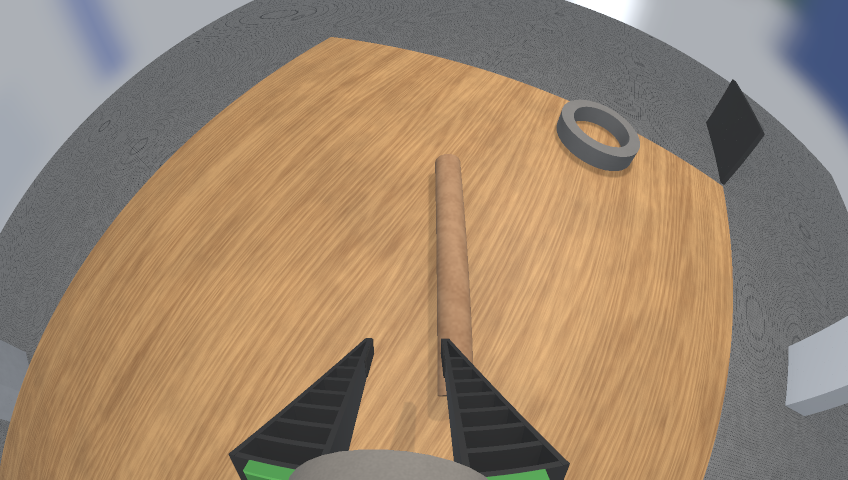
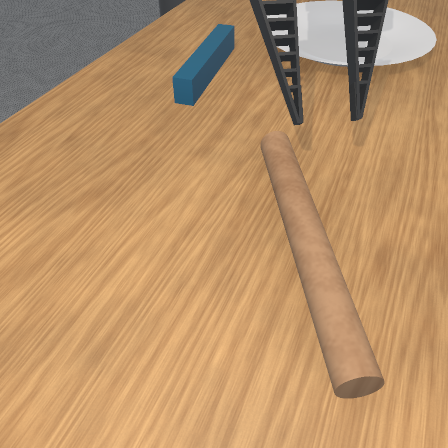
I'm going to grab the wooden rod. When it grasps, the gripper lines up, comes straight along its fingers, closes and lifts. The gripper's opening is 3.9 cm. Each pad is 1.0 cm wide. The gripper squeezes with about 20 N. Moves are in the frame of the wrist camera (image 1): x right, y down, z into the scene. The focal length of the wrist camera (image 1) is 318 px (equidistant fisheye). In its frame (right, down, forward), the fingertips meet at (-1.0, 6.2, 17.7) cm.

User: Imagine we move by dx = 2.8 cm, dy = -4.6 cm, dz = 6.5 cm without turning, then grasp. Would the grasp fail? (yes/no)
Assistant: no
